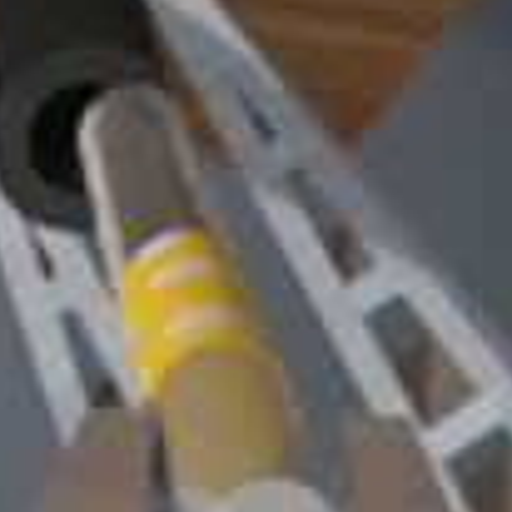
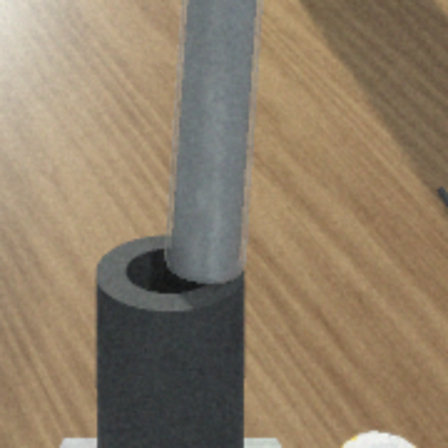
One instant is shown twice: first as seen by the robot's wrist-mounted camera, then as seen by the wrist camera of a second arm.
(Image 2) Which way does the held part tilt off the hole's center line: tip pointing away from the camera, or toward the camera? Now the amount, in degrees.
toward, 6 degrees
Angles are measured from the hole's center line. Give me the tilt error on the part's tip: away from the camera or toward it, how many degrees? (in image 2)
Toward the camera, 6°
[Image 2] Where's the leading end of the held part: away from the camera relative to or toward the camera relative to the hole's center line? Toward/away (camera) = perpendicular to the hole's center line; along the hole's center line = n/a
toward
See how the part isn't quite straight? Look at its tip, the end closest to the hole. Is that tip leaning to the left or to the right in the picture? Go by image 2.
Left
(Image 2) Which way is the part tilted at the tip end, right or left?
Left
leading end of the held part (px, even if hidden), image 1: x=130, y=133
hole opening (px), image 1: x=83, y=138
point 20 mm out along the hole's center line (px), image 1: x=100, y=257
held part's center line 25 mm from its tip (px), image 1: x=165, y=244
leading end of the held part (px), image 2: x=204, y=267
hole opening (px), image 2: x=170, y=270
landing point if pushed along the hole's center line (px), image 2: x=204, y=276
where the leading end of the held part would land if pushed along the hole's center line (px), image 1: x=129, y=127
